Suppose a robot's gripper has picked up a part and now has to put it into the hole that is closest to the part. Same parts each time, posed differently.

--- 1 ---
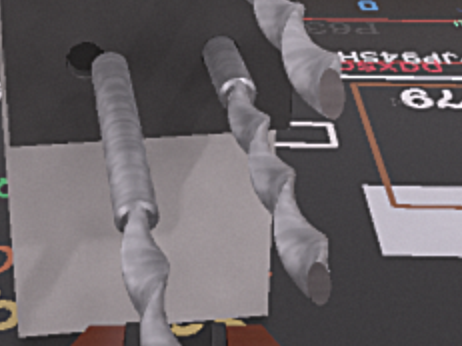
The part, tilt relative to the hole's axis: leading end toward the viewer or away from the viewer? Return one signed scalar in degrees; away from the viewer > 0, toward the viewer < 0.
-8
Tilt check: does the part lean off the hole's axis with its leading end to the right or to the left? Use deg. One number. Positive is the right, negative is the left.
-1
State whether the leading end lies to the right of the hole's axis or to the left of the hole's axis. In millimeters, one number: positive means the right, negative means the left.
3.6
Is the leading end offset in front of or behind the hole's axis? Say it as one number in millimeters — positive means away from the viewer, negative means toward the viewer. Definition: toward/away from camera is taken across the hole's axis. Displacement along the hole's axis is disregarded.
-0.8
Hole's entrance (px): (85, 60)
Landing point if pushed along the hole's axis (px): (107, 53)

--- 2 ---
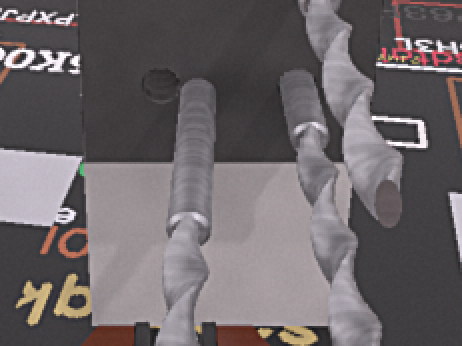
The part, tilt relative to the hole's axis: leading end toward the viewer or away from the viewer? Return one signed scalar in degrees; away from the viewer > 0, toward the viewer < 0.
1
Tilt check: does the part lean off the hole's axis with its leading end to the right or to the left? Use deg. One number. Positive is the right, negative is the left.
3
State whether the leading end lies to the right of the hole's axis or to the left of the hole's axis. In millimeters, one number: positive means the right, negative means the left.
6.1
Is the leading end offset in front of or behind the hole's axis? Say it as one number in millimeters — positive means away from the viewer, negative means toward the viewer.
0.3
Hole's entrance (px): (161, 85)
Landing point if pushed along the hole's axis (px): (198, 86)

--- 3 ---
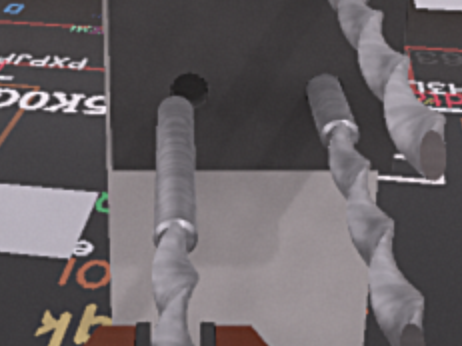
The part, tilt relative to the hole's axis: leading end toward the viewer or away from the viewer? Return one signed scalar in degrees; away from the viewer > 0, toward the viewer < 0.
0
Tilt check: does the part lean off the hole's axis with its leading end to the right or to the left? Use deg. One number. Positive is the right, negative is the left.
0
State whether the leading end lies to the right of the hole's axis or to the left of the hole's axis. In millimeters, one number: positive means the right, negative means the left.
-2.4
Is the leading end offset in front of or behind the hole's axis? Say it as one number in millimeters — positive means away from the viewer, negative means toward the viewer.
2.0
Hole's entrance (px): (189, 91)
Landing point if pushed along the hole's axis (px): (175, 102)

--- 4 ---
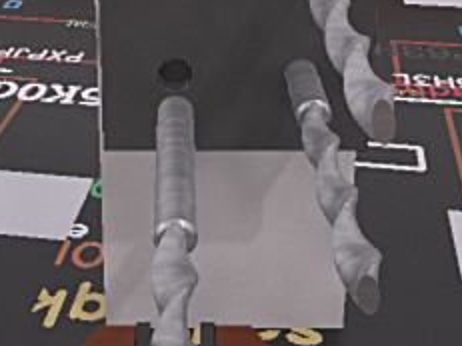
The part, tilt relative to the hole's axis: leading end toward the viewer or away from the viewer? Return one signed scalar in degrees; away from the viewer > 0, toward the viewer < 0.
0
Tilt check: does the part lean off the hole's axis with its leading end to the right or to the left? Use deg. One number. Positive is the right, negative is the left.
0
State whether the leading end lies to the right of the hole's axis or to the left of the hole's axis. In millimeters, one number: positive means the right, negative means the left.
0.0
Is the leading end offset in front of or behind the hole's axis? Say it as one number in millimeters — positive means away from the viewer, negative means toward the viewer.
0.0
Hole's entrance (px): (175, 75)
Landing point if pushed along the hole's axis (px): (175, 75)

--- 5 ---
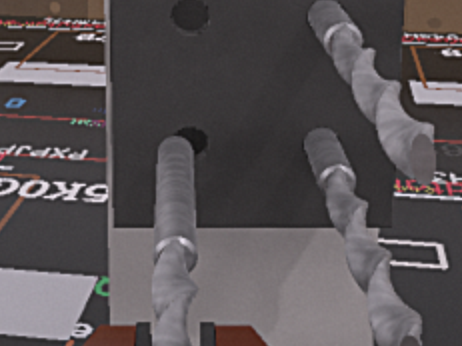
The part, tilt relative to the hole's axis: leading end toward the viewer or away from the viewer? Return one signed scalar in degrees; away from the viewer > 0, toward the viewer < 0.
0
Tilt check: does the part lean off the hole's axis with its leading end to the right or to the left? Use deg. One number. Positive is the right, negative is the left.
0
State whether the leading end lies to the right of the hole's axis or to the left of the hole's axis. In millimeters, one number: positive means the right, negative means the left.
-2.5
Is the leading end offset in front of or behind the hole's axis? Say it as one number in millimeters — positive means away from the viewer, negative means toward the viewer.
-0.3
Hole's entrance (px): (189, 144)
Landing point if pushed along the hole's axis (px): (175, 143)

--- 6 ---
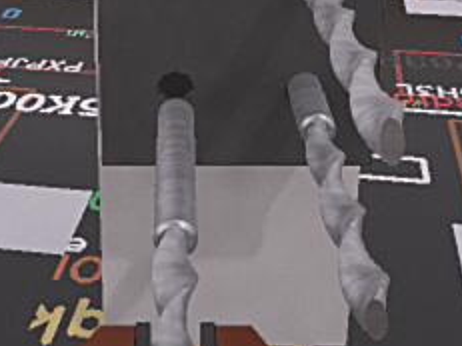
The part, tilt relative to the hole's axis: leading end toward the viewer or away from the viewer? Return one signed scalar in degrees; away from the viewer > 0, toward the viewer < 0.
0
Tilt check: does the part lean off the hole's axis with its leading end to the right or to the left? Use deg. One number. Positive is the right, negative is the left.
0
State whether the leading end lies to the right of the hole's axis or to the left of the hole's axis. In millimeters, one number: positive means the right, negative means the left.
0.0
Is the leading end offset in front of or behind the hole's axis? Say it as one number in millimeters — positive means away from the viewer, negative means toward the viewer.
0.0
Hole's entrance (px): (175, 88)
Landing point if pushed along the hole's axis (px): (176, 88)

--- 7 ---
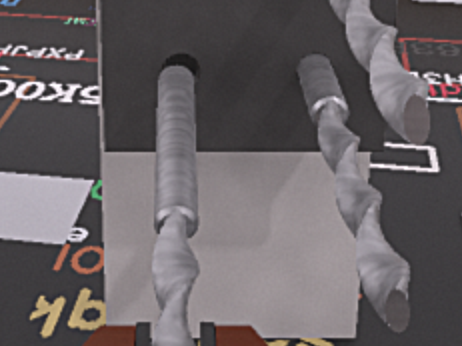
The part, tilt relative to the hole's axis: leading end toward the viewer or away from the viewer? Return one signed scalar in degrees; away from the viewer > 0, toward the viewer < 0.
-6
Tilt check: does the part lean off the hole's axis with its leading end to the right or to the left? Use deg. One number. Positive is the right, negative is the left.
0
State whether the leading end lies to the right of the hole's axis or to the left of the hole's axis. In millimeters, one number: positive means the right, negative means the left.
-0.8
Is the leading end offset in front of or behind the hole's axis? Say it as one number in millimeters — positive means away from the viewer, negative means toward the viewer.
-0.9
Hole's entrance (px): (181, 71)
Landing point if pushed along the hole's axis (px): (176, 66)

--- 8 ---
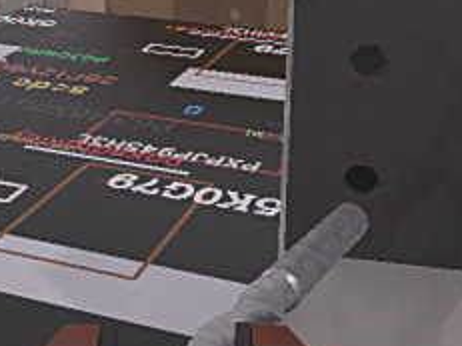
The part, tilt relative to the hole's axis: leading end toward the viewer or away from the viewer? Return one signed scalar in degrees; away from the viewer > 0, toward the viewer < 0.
10
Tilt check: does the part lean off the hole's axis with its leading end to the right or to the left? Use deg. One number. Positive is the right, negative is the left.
14
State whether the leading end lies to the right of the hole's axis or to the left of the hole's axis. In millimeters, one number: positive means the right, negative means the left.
-1.5
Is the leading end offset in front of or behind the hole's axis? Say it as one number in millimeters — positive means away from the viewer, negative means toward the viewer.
-1.1
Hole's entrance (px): (361, 181)
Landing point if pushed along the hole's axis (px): (352, 175)
